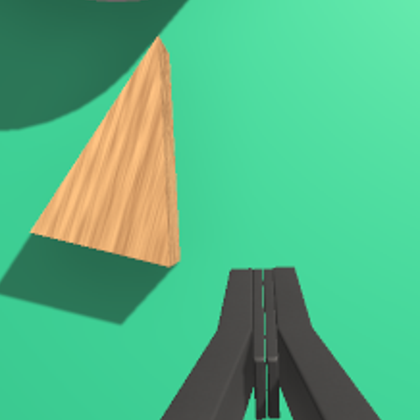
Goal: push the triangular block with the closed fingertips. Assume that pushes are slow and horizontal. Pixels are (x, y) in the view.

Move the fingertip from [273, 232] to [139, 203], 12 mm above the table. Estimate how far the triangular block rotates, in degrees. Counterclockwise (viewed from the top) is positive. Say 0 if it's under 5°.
-28
